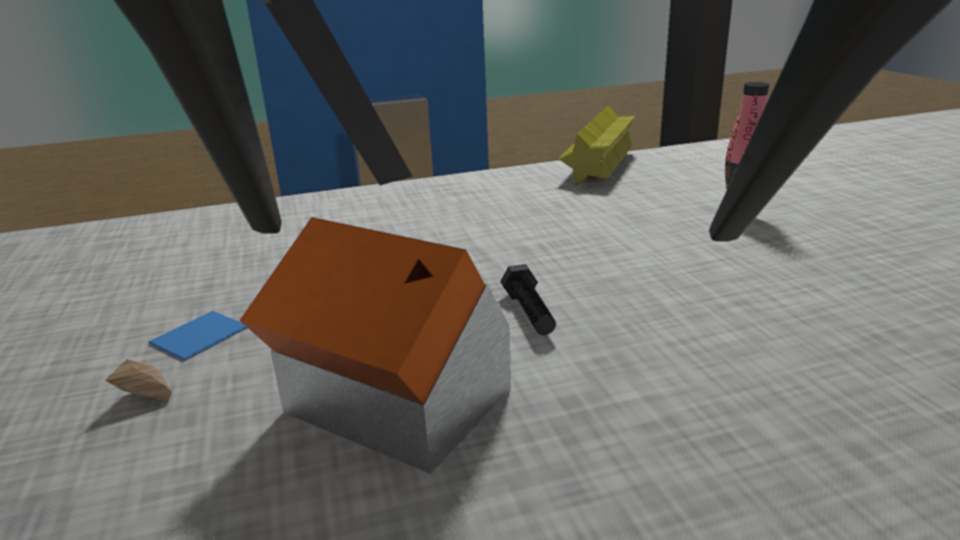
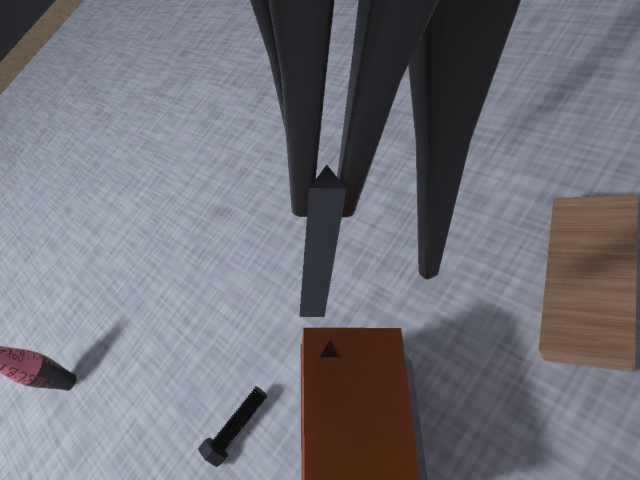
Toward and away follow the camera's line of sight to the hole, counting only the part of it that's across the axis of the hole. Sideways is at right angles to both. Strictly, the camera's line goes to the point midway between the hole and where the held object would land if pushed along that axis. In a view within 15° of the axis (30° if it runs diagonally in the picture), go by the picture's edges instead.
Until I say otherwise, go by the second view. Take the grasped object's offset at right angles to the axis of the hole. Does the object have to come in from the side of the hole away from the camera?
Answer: Yes
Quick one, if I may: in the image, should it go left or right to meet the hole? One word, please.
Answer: right
